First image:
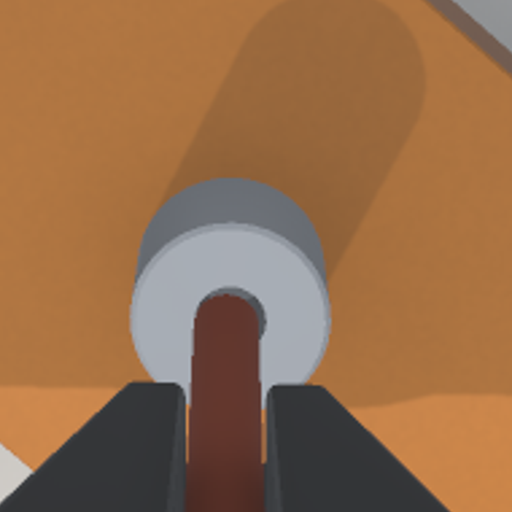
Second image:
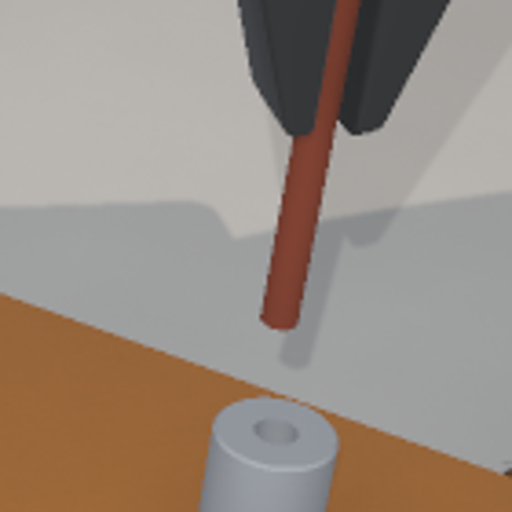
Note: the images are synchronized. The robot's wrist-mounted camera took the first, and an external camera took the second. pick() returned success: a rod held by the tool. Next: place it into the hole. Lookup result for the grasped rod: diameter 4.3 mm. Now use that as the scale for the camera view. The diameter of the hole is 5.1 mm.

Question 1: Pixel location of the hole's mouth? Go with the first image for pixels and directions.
[230, 321]

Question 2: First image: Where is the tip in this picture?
[226, 325]

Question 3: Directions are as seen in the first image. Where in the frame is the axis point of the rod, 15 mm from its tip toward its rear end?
[225, 416]

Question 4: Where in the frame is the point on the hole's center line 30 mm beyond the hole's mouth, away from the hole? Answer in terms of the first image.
[229, 495]

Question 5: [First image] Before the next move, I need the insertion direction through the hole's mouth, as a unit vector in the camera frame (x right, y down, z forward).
[0.04, -0.18, 0.98]

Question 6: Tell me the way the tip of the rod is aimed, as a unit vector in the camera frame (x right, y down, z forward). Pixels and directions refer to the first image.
[0.04, -0.20, 0.98]

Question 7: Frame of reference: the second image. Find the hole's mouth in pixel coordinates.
[276, 431]

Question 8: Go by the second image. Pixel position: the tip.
[279, 319]

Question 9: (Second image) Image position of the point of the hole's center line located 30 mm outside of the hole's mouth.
[318, 200]

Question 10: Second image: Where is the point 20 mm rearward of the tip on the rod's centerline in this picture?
[308, 163]

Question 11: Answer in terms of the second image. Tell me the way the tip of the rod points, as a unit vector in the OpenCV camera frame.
[-0.11, 0.81, 0.58]

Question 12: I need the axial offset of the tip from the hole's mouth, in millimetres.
12.4

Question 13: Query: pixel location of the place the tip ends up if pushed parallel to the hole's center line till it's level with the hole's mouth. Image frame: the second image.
[262, 411]

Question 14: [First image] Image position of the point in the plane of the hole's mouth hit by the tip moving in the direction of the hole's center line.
[226, 266]

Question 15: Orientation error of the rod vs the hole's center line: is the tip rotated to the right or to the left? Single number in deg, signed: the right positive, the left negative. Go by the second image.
0

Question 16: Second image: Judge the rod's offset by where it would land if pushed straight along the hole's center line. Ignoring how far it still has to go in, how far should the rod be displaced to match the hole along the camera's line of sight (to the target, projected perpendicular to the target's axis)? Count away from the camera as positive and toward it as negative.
-3.6 mm

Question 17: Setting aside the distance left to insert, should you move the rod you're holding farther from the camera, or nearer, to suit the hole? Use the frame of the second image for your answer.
Nearer

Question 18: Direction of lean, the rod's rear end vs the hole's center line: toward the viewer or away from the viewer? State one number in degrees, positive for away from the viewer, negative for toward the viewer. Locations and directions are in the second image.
-1

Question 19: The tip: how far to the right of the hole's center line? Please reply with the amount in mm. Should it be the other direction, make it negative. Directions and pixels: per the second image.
-1.9

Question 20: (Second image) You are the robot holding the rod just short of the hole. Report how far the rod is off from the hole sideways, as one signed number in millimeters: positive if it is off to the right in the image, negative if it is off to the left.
-1.9 mm
